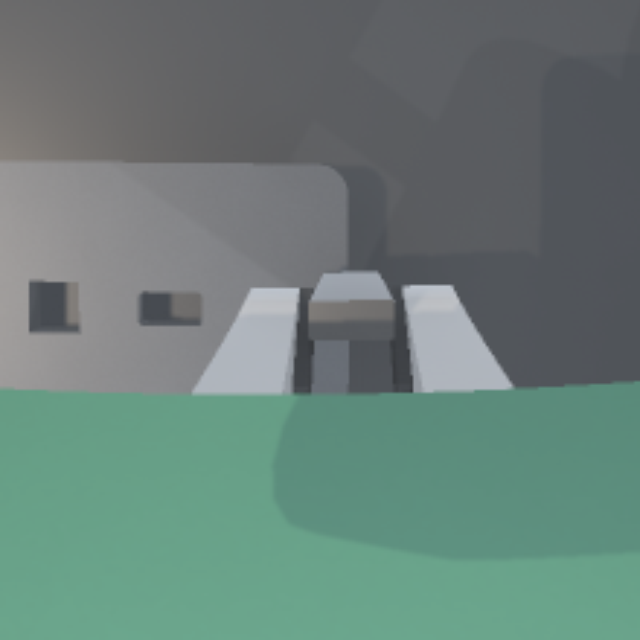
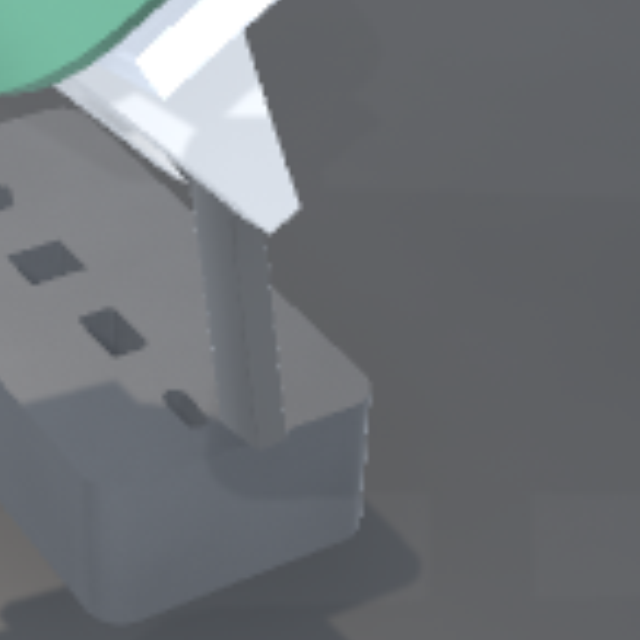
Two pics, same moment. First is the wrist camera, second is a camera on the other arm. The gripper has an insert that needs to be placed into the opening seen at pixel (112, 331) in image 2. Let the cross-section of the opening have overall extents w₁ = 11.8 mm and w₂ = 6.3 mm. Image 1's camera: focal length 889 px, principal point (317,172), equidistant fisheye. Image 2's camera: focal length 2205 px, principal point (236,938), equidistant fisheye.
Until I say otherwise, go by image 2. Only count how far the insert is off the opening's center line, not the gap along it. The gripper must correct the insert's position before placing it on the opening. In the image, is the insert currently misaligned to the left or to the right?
To the right

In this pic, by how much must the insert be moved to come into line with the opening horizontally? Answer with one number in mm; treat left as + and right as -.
+20 mm

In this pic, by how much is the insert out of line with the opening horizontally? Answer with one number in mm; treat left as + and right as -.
-20 mm

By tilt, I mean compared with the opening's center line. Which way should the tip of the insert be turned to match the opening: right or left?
Left

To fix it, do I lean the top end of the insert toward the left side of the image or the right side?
Right side

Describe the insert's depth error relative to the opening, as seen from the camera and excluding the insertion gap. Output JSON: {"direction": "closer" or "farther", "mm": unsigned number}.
{"direction": "closer", "mm": 27}

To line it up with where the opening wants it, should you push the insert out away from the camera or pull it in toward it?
Push out

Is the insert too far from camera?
No

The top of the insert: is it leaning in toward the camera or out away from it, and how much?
Out away from the camera, 8 degrees
